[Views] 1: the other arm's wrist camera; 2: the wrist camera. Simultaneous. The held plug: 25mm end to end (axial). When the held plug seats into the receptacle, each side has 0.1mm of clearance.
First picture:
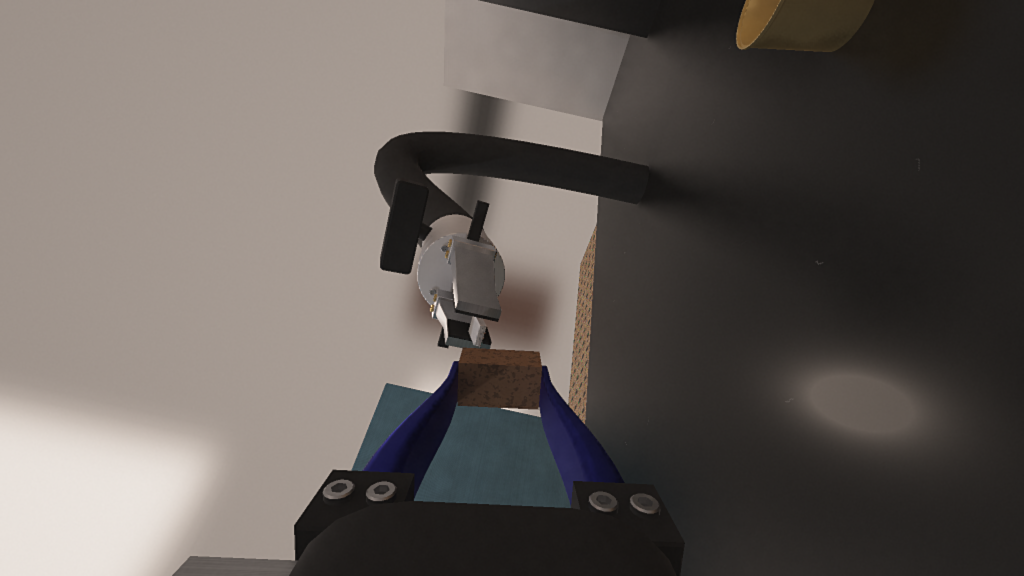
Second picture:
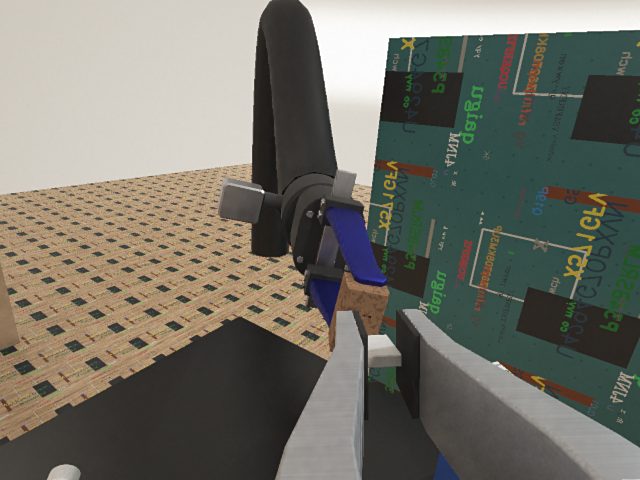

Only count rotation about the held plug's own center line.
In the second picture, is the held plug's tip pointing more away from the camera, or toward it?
Away
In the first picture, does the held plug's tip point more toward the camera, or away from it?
Toward
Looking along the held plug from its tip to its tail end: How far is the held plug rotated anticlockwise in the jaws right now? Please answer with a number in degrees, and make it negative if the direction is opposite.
+0.3
